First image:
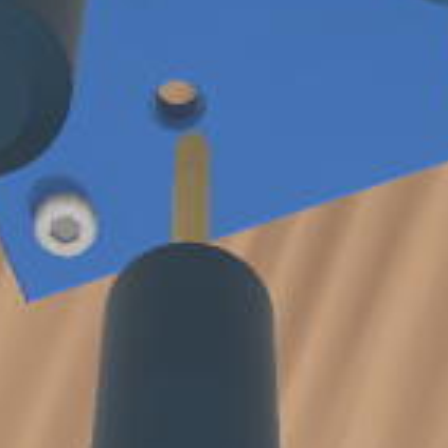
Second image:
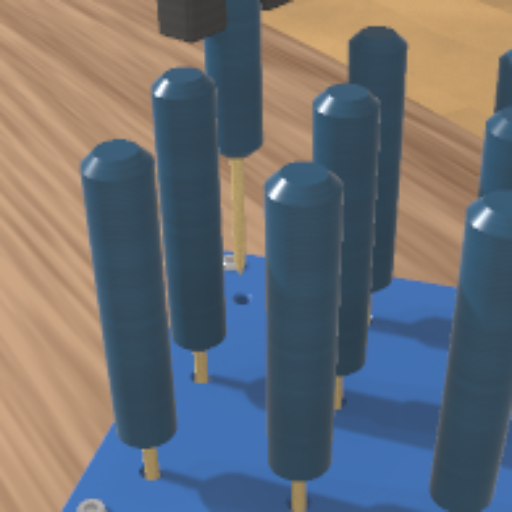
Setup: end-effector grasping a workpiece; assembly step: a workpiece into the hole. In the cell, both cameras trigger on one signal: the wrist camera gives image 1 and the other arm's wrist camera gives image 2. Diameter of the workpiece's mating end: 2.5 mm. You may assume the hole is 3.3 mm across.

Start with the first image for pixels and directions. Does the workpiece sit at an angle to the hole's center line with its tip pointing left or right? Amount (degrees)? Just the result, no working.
0°
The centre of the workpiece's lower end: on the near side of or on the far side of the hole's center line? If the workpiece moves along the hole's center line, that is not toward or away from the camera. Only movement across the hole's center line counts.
Near side
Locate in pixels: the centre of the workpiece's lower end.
(193, 130)
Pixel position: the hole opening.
(176, 103)
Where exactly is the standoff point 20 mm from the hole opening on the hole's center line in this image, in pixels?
(172, 211)
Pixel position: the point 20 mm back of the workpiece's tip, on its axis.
(190, 246)
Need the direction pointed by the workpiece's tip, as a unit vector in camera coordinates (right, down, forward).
[0.06, -0.28, 0.96]
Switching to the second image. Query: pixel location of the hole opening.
(242, 298)
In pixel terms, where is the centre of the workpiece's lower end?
(240, 274)
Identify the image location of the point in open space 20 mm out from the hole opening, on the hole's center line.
(239, 217)
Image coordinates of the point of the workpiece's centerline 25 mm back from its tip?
(236, 168)
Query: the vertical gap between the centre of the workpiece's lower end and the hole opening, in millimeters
7 mm
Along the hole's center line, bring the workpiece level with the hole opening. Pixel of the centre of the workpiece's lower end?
(241, 302)
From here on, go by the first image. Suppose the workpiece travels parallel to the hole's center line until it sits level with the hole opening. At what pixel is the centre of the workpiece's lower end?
(194, 95)
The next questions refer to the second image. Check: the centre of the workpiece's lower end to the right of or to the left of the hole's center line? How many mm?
0 mm
